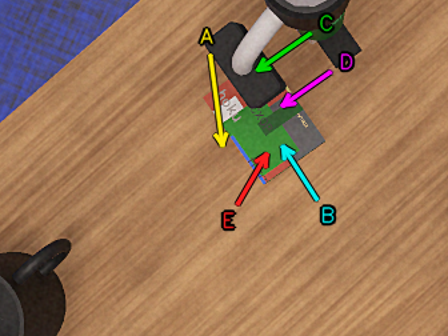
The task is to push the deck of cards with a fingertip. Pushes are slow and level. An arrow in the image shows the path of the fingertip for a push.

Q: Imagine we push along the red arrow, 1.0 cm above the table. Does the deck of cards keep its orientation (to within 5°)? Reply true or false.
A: false

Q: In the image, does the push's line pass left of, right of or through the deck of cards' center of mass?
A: Right of it

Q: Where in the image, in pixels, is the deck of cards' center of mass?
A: (264, 119)

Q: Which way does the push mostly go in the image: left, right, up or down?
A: up

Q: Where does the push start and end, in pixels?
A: From (237, 203) to (266, 154)
